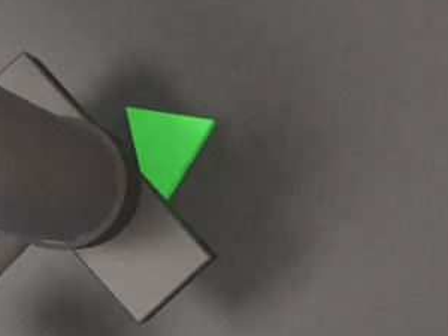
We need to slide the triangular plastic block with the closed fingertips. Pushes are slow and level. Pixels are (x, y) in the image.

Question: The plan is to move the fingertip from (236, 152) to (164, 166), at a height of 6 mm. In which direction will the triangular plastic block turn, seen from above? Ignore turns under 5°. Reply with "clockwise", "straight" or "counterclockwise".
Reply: clockwise
